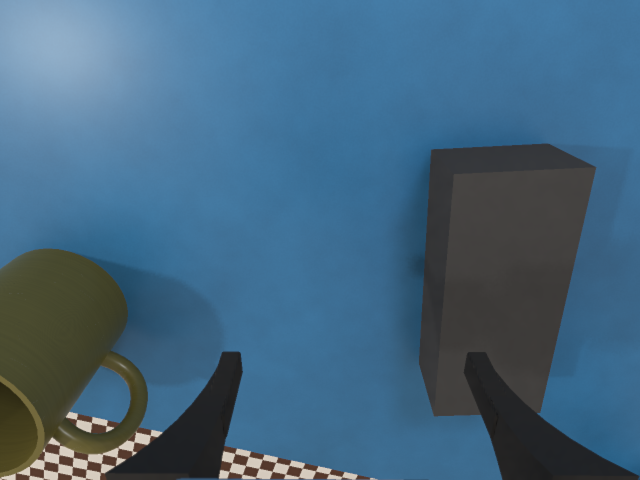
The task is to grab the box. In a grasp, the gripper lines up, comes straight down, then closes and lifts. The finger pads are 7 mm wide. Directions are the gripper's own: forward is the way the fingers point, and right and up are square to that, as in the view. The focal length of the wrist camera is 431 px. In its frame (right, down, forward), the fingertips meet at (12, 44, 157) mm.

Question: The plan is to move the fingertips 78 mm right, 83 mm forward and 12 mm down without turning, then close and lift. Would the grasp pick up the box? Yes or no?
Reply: Yes
